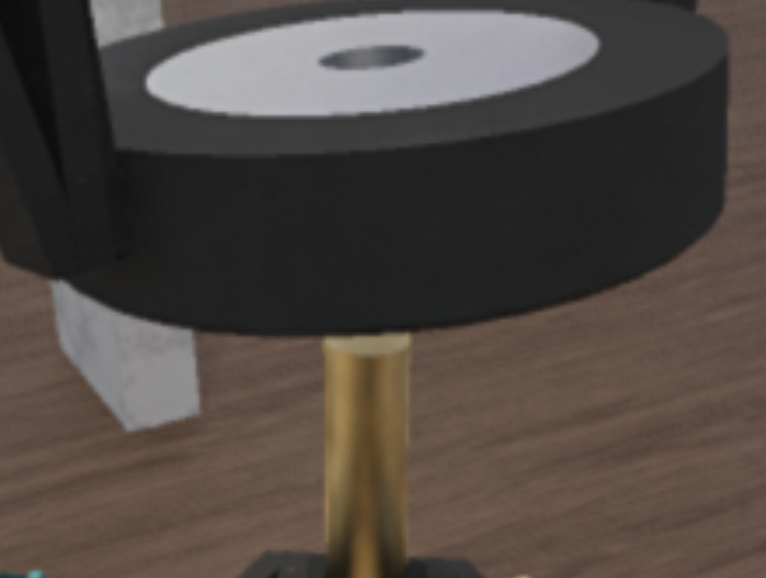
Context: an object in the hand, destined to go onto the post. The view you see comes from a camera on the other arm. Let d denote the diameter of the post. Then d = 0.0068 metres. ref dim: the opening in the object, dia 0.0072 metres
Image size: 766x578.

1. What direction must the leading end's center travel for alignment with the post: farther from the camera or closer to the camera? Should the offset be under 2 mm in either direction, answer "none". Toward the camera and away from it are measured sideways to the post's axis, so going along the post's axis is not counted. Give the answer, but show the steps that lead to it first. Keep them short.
Leading end at [385, 215], post at [367, 339]
Gap along the axis ≈ 12.5 mm
Pushed straight on, it lands at [383, 380]
Its miss has a component of 41.4 px closer to the camera
Scale that way ≈ 4.82 px/mm
Offset = 41.4 / 4.82 = 8.6 mm
=> Farther
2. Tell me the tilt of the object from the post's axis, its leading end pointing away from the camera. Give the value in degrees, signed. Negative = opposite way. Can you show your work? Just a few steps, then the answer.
If it were straight, the object would be seen about 74° from end-on
It's seen about 73° from end-on
Its back end leans 74 - 73 = 1° closer to the camera, so its leading end points farther from the camera
=> 1
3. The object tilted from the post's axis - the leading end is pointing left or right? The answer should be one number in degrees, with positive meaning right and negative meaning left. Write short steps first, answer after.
Leading end at [385, 215]
10 mm back along its center line: [372, 70]
If it were straight, that would be at [386, 69]
The difference has a component of 14.1 px left
At about 14.87 px/mm, that's 14.1 / 14.87 = 0.9 mm
Its back end leans asin(0.9 / 10) = 5° that way, so its leading end points right
=> 5
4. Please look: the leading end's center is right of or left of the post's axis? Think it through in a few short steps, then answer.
Leading end at [385, 215], post at [367, 339]
Gap along the axis ≈ 12.5 mm
Pushed straight on, it lands at [383, 380]
Its miss has a component of 16.5 px right
Scale that way ≈ 13.02 px/mm
Offset = 16.5 / 13.02 = 1.3 mm
=> Right
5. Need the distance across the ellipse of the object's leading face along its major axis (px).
675
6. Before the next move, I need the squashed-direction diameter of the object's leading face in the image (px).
208
